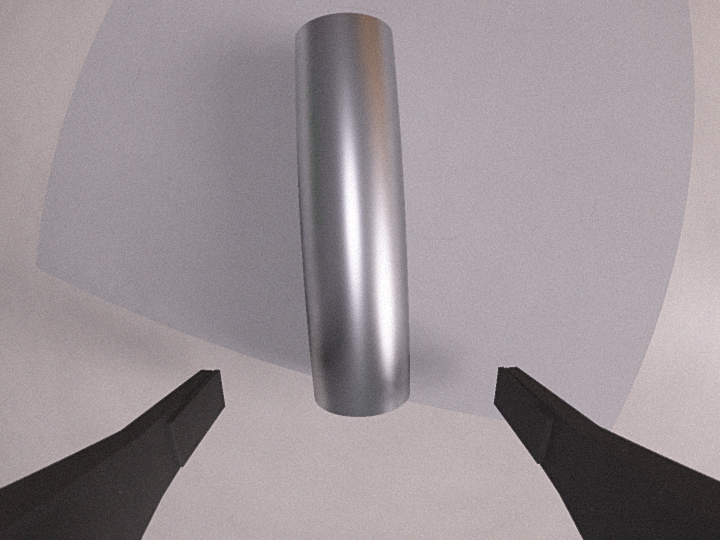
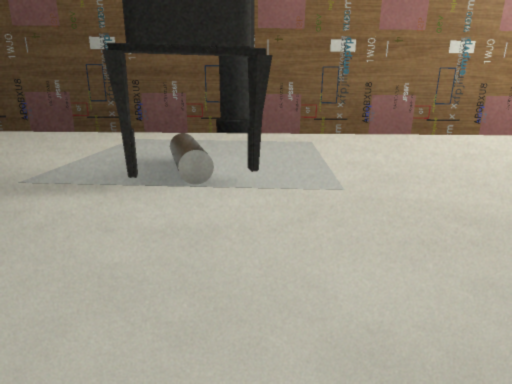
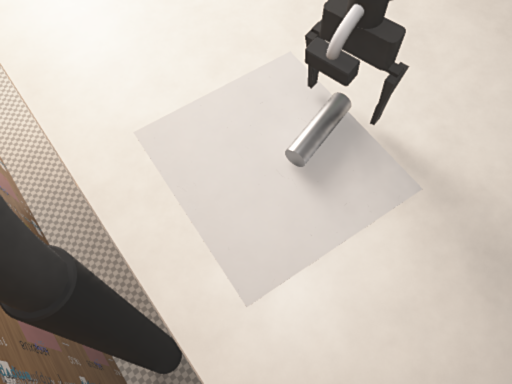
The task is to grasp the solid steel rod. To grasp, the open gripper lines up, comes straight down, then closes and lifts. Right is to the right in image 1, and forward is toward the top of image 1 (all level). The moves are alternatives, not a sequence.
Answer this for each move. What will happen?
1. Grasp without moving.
It swings in the fingers, since they grip too far from its center of mass.
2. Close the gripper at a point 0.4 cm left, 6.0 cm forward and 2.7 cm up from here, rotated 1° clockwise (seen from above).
The fingers miss it, and close on air.
